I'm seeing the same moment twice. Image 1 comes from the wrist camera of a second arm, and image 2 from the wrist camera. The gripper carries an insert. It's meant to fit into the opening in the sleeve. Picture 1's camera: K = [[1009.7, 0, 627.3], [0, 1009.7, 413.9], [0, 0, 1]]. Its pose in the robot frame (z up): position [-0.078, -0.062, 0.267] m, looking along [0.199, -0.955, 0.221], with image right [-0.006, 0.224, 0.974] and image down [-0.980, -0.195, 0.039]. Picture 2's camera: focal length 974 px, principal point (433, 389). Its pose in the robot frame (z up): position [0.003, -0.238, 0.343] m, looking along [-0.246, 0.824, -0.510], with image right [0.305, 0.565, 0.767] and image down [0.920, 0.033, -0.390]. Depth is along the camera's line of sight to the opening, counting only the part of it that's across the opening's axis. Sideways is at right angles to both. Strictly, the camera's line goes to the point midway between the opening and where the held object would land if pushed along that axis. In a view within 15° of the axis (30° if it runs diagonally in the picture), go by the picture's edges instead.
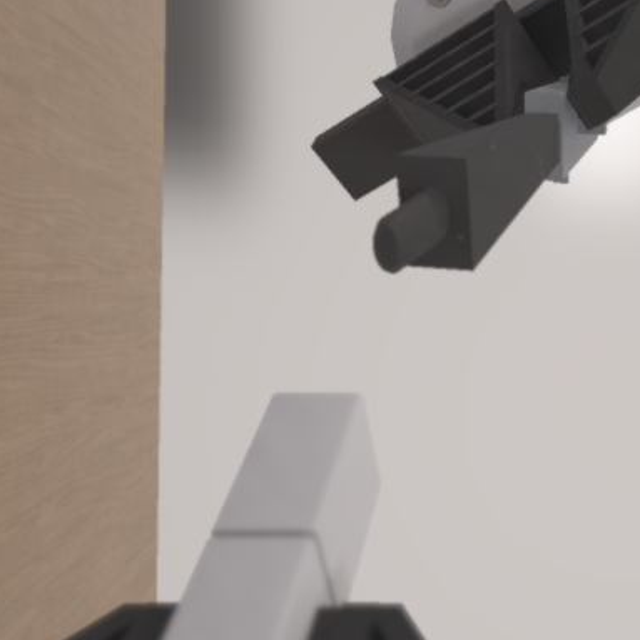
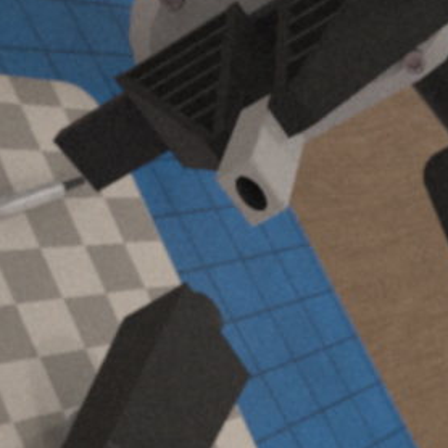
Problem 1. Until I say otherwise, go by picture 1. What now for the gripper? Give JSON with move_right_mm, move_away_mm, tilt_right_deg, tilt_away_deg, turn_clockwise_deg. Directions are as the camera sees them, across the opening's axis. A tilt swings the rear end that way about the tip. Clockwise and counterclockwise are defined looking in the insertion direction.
{"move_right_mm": 1.1, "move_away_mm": -0.5, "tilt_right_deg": -16, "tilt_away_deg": -7, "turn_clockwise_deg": -1}
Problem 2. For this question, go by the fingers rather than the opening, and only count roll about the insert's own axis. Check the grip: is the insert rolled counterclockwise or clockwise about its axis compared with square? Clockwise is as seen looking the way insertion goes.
counterclockwise
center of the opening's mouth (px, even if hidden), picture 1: (330, 438)
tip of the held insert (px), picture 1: (385, 248)
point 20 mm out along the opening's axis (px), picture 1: (381, 295)
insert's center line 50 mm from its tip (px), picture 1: (530, 147)
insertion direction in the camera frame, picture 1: [0.00, 0.62, -0.78]
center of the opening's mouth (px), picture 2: (251, 193)
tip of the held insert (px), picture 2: (206, 309)
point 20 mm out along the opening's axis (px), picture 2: (227, 267)
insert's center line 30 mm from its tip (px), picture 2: (156, 409)
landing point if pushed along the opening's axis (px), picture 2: (244, 197)
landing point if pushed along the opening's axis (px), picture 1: (313, 438)
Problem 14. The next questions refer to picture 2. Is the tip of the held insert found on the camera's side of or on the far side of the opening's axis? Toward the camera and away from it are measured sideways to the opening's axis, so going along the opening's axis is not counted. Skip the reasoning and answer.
far side
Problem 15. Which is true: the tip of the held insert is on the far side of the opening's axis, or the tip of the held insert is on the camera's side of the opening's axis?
far side
